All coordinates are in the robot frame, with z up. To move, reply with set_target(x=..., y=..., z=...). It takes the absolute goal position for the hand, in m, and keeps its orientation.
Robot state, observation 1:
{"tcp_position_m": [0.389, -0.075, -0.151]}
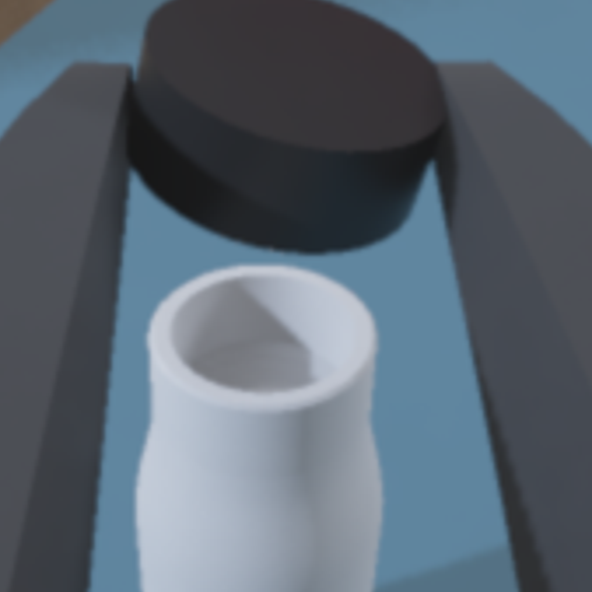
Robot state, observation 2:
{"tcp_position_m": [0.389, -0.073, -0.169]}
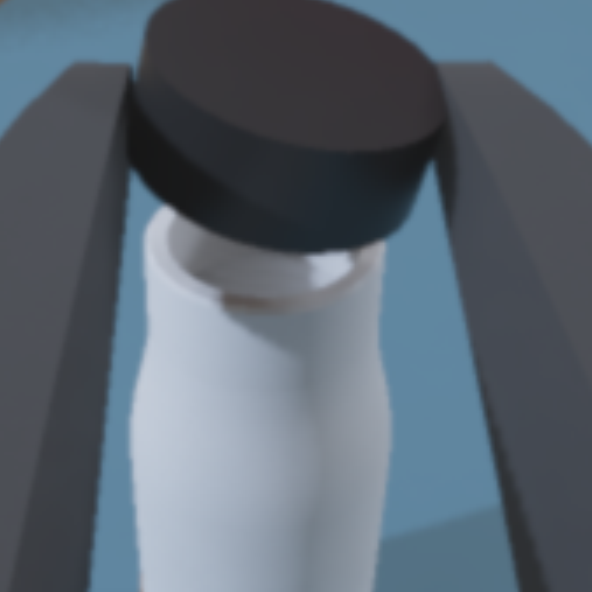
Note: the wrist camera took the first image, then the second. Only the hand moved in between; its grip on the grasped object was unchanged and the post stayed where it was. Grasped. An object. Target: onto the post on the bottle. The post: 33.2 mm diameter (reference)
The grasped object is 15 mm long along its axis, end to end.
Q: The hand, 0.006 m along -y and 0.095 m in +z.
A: set_target(x=0.389, y=-0.079, z=-0.074)

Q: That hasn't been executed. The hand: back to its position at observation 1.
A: set_target(x=0.389, y=-0.075, z=-0.151)
